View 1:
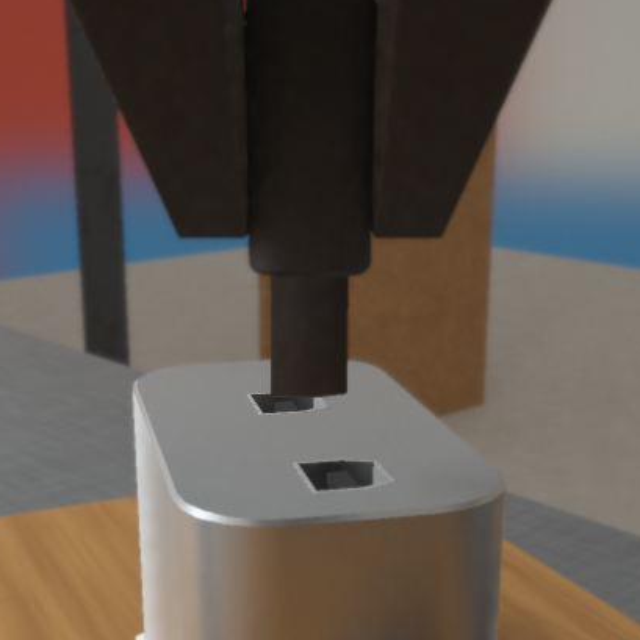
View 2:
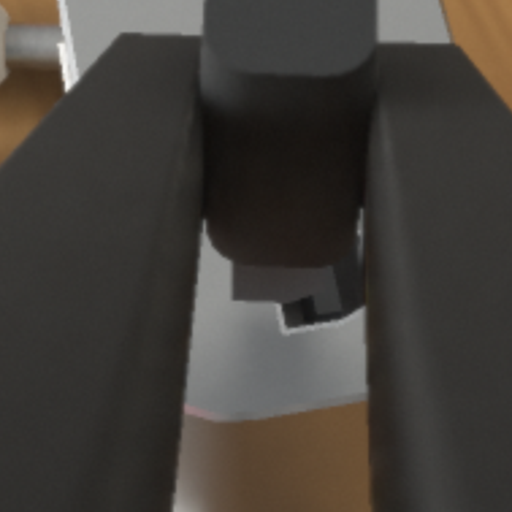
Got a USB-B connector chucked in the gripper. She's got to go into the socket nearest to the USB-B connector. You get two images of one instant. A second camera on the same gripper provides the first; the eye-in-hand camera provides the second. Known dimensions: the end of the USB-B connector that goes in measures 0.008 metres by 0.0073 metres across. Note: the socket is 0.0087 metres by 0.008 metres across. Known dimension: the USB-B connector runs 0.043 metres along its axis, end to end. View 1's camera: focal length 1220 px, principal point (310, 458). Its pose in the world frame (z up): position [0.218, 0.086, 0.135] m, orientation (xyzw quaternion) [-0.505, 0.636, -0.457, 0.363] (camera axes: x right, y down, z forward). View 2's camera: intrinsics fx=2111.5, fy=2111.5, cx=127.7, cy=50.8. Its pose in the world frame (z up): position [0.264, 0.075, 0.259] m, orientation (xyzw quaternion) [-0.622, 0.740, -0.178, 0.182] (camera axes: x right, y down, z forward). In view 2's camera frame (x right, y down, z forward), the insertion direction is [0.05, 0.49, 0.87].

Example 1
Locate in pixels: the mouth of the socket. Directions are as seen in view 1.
(344, 474)
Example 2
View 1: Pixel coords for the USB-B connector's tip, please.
(309, 386)
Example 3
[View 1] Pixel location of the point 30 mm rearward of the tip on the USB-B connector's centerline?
(310, 66)
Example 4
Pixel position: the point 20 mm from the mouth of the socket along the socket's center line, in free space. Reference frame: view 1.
(346, 282)
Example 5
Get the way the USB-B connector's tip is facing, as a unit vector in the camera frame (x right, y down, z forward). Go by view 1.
[0.00, 0.94, 0.34]
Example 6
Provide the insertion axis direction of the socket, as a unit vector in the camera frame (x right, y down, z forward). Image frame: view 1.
[0.00, 0.95, 0.32]
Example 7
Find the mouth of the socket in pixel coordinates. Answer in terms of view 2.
(322, 274)
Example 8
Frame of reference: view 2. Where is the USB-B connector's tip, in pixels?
(279, 257)
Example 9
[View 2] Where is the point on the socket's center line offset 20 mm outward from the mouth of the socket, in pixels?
(330, 170)
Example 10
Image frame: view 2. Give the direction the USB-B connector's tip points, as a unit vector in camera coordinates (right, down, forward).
[0.05, 0.47, 0.88]
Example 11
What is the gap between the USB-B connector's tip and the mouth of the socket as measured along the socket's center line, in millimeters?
10.2 mm
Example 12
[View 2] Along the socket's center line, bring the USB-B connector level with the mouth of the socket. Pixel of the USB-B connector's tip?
(278, 306)
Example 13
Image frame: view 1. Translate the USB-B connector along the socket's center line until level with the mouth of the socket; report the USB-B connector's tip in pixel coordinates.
(309, 484)
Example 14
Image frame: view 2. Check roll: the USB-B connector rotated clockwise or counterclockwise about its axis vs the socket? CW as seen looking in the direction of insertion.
clockwise
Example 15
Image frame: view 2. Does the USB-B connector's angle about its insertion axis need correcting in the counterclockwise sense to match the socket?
Yes.
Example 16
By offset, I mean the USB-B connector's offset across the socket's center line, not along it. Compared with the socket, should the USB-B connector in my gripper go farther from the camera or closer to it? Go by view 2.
It should go farther from the camera.
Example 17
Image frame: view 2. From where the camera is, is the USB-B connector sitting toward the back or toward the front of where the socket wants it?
front
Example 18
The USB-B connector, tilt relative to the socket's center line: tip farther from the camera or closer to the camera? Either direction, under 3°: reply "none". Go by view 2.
none
